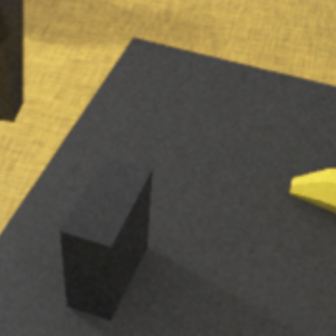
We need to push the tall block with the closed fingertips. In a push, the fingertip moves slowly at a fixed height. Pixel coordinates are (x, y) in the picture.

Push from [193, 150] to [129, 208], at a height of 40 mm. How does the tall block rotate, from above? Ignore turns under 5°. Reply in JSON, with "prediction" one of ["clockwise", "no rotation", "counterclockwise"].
{"prediction": "no rotation"}
